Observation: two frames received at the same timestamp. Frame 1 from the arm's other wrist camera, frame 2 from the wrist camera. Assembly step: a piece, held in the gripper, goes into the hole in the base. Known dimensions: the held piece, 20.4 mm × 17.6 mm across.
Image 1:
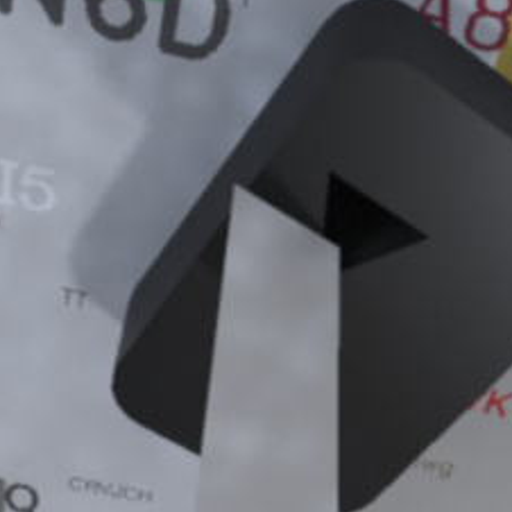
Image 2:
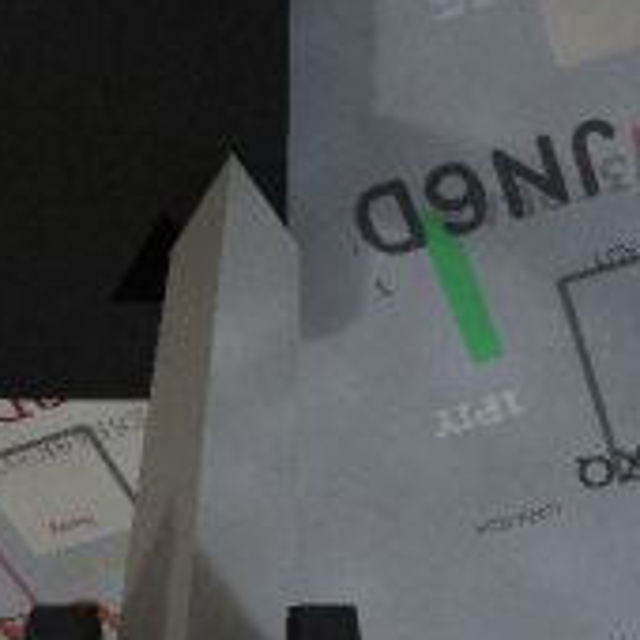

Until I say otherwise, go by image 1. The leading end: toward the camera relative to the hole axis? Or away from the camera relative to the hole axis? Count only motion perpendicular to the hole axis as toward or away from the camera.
Away

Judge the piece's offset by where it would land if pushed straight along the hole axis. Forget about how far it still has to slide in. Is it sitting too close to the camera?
No
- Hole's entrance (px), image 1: (359, 231)
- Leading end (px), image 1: (268, 242)
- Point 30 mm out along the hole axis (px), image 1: (361, 337)
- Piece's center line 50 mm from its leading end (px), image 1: (252, 437)
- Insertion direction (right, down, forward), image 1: [0.00, -0.71, 0.71]
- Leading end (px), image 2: (234, 217)
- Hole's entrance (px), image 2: (168, 272)
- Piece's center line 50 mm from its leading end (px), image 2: (216, 423)
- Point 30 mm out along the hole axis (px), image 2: (151, 388)
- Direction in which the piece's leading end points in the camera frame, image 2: [0.00, -0.71, 0.70]
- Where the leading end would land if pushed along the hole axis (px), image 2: (234, 217)
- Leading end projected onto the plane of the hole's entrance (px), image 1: (268, 241)

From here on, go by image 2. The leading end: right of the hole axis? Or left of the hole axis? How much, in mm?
Right, 10 mm

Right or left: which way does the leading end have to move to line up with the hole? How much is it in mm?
Left, 10 mm
